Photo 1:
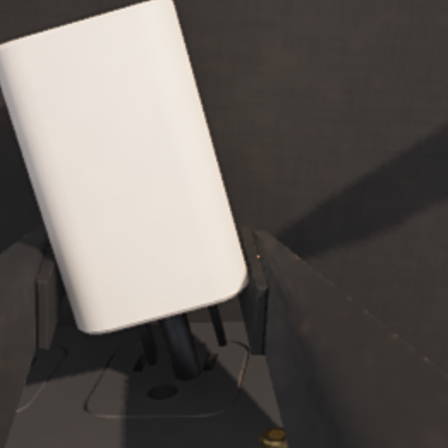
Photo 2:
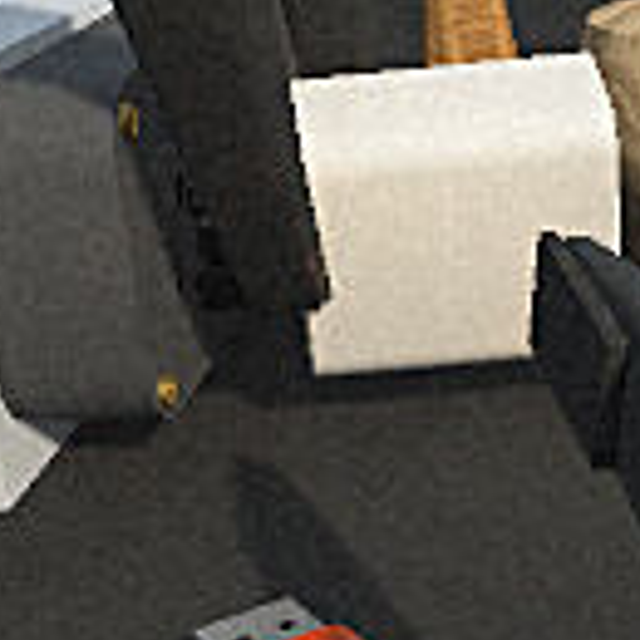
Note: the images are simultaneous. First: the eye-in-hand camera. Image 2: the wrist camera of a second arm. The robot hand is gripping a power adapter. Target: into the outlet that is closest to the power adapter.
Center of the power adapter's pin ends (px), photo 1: (188, 361)
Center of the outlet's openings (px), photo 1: (169, 375)
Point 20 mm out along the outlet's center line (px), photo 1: (155, 266)
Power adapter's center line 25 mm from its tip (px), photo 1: (148, 224)
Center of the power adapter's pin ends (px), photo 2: (196, 239)
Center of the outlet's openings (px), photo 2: (185, 230)
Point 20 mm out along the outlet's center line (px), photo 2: (319, 223)
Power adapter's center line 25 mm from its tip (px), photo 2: (369, 223)
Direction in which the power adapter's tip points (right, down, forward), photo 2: [-0.99, 0.10, 0.13]
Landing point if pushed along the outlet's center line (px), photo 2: (179, 240)
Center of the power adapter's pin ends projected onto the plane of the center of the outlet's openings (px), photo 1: (190, 374)

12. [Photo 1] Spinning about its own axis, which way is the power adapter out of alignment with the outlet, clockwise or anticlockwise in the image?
It's out anticlockwise.

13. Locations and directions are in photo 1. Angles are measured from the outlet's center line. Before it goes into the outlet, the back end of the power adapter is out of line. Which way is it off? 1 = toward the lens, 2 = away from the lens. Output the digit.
2

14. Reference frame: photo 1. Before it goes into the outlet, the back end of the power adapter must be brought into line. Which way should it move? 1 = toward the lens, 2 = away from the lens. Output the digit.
1

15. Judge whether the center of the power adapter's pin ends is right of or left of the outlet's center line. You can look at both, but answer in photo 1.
Right

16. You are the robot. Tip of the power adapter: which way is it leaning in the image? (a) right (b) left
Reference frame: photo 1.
a

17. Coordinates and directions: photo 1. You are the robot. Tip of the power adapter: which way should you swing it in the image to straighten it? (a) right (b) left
b

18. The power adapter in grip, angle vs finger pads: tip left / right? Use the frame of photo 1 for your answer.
Right

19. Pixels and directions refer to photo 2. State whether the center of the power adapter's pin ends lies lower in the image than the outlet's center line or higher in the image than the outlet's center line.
Lower
